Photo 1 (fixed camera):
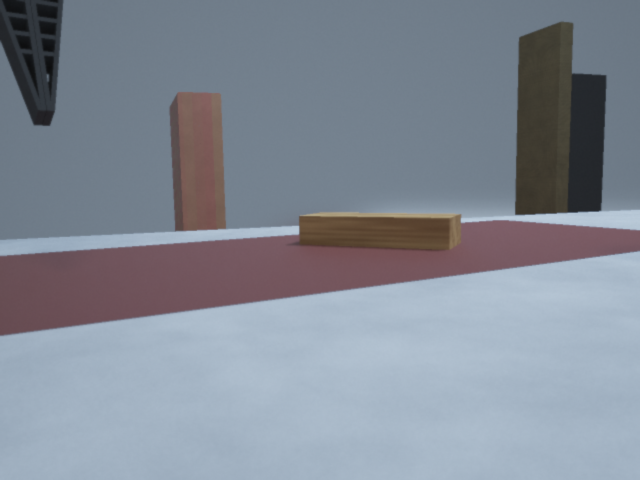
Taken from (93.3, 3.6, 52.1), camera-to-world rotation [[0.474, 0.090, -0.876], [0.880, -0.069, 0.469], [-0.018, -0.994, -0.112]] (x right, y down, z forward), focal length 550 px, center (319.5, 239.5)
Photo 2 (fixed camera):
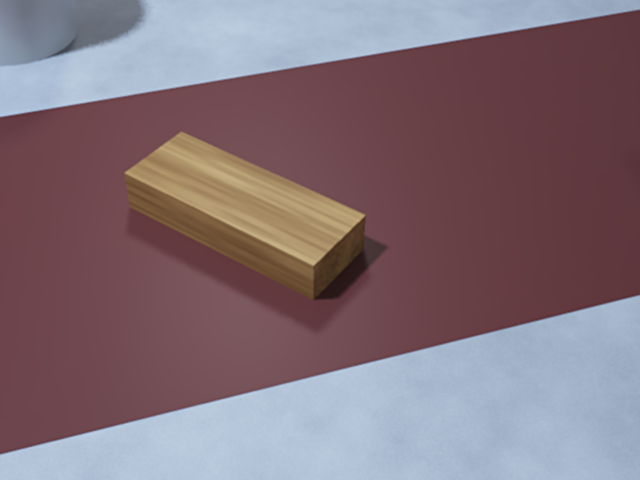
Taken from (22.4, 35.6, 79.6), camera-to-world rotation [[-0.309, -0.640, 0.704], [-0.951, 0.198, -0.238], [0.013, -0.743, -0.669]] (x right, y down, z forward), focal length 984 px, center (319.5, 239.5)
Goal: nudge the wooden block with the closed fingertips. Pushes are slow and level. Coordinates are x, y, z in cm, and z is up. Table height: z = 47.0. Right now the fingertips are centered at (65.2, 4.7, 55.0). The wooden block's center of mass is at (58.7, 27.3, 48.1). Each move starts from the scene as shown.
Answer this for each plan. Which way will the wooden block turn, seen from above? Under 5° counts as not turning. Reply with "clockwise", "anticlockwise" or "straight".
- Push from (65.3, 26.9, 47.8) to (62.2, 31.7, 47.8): anticlockwise
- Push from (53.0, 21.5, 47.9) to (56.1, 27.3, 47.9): clockwise
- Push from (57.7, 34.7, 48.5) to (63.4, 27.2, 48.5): clockwise
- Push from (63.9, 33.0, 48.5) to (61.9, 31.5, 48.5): straight
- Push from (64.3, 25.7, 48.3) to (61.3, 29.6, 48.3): anticlockwise
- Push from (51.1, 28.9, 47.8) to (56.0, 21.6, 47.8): anticlockwise
